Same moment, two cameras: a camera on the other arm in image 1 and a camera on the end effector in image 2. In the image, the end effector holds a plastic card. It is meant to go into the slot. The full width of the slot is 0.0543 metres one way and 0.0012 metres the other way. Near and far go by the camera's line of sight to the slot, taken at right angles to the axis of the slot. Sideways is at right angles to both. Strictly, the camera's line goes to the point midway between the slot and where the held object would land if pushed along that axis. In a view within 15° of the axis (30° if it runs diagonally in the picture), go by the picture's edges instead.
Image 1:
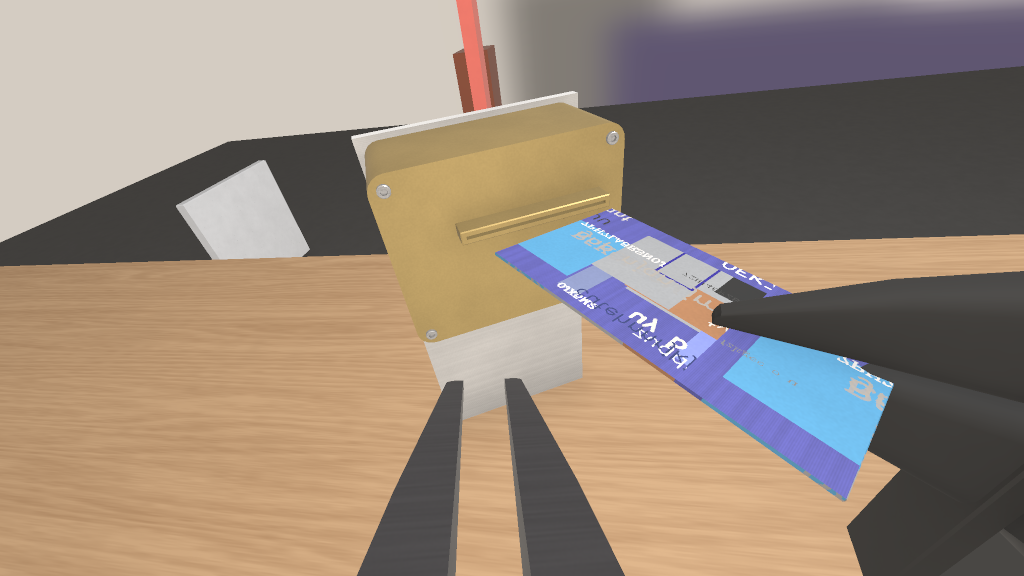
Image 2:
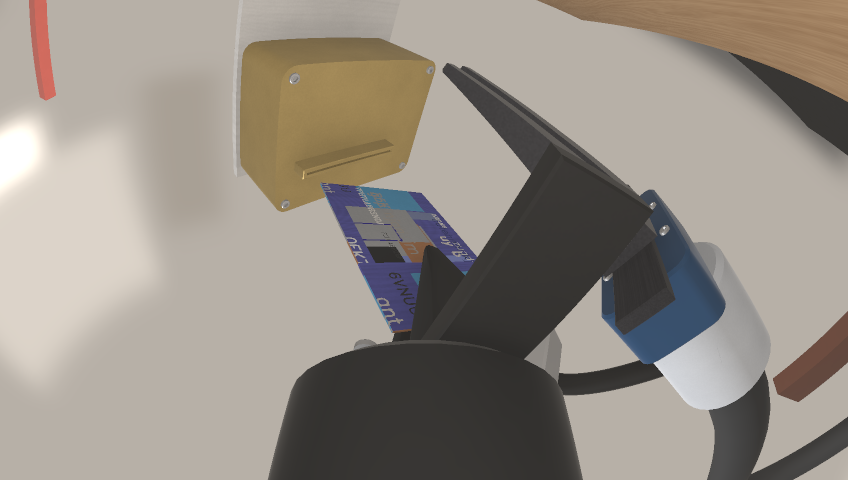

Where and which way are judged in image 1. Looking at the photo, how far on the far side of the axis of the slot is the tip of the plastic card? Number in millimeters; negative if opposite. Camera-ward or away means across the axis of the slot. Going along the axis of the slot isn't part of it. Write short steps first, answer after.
Image 1: tip at (560, 228), slot at (538, 219)
Image 2: tip at (374, 188), slot at (353, 160)
Let g be the gap along the axis, d the offset away from image 1's camera, and s the offset to the right in image 1
s ≈ 3.1 mm
In image 1 it looks 6.9 mm out along the axis: 0.54 g + 0.84 d - 0.02 s = 6.9
In image 2 it looks 16.2 mm out along the axis: 0.78 g - 0.61 d - 0.16 s = 16.2
Solving: g = 18.6 mm, d = -3.6 mm
Answer: -3.6
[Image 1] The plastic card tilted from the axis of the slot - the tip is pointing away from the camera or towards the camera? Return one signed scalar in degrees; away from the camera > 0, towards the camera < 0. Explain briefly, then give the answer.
If it were straight, the plastic card would be seen about 36° from end-on
It's seen about 56° from end-on
Its back end leans 56 - 36 = 20° away from the camera, so its tip points towards the camera
Answer: -20
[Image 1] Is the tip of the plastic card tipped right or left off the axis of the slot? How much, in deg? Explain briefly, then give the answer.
Tip at (560, 228)
50 mm back along its center line: (707, 311)
If it were straight, that would be at (654, 324)
The difference has a component of 52.4 px right
At about 4.44 px/mm, that's 52.4 / 4.44 = 11.8 mm
Its back end leans asin(11.8 / 50) = 14° that way, so its tip points left
Answer: 14° left
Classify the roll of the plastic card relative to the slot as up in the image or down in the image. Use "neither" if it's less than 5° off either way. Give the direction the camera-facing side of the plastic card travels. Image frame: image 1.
up
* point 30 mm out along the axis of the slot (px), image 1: (574, 258)
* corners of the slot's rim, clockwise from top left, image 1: (469, 236), (602, 200), (602, 203), (470, 239)
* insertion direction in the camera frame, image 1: [-0.31, -0.54, 0.78]
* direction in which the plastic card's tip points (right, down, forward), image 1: [-0.66, -0.50, 0.57]
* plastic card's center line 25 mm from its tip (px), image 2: (393, 216)
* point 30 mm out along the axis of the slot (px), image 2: (392, 192)
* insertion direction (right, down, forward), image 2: [-0.71, -0.60, 0.38]
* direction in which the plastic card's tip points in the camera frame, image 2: [-0.44, -0.59, 0.68]
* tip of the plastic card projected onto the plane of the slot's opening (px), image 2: (350, 169)
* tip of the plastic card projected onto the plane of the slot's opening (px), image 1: (538, 206)
